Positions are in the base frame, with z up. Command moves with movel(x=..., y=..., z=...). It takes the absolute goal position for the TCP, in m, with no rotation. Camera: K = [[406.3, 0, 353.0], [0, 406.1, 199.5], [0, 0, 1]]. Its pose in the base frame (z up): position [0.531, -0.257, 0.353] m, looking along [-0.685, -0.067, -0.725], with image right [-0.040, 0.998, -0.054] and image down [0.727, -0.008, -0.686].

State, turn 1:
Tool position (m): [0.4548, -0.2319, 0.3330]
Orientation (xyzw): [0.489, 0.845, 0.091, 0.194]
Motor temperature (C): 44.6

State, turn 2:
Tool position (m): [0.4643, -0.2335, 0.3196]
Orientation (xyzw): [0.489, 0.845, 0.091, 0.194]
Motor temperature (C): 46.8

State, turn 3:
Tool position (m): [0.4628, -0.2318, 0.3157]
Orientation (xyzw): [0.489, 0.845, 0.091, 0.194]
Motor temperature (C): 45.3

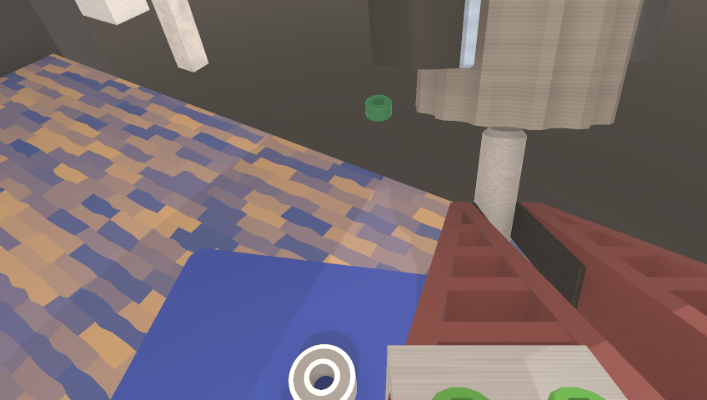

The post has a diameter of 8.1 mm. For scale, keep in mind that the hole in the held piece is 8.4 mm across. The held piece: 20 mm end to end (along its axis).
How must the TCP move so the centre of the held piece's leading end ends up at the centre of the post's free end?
movel(x=0.4641, y=-0.2319, z=0.3125)

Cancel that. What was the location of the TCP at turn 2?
[0.4643, -0.2335, 0.3196]

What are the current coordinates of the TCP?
[0.4628, -0.2318, 0.3157]

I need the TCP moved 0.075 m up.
movel(x=0.4628, y=-0.2318, z=0.3907)
